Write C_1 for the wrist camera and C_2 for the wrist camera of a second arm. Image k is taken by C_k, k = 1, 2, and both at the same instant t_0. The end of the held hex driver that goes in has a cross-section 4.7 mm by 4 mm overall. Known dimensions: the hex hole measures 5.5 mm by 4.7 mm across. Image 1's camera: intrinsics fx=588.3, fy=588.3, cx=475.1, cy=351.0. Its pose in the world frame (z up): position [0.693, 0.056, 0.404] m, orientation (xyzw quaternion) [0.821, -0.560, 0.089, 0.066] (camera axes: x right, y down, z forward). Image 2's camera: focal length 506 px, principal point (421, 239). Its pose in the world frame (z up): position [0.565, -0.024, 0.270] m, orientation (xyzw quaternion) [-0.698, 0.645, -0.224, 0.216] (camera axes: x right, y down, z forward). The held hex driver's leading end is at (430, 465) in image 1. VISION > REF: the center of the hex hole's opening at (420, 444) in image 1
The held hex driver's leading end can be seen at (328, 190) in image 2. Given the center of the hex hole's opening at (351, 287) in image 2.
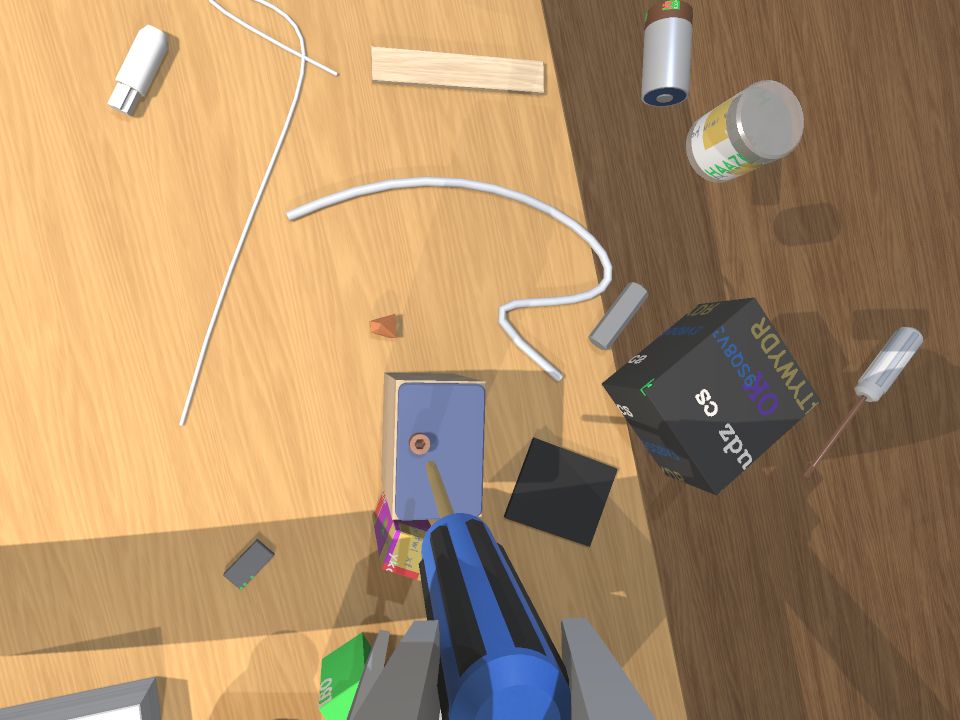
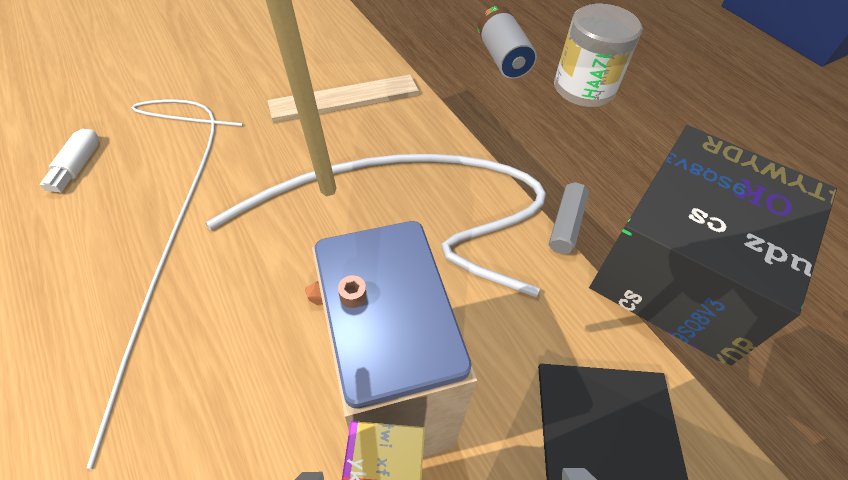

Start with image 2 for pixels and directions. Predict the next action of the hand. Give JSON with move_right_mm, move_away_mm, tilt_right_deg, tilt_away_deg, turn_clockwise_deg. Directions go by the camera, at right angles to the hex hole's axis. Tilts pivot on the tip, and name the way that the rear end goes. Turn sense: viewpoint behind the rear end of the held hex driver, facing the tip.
{"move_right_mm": 2.5, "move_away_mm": 0.1, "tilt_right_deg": 3, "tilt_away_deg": 4, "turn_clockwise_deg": 3}
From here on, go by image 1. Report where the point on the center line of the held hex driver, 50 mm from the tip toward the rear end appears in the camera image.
(443, 504)
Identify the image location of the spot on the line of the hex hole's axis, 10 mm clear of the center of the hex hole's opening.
(422, 447)
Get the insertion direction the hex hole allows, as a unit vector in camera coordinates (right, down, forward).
[-0.22, -0.01, 0.98]
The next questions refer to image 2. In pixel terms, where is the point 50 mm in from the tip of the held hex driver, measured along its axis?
(288, 38)
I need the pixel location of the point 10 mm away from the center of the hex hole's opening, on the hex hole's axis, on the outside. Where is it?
(349, 272)
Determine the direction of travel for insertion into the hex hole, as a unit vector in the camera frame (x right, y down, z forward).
[-0.03, 0.59, 0.81]
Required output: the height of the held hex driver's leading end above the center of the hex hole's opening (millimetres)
54 mm
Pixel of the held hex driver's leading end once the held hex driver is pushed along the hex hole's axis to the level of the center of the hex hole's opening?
(345, 288)
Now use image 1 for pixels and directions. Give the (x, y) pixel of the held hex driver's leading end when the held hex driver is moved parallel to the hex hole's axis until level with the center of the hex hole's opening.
(415, 444)
